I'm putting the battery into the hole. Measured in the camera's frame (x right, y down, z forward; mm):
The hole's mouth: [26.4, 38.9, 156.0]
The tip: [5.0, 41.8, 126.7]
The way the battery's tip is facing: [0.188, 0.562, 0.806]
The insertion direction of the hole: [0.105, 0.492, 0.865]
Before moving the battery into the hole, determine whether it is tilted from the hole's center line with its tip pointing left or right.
right
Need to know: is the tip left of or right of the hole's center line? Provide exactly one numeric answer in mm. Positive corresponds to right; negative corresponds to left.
-18.8
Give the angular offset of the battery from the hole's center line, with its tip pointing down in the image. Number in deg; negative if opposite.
+5
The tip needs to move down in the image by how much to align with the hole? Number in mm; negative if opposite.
-17.0
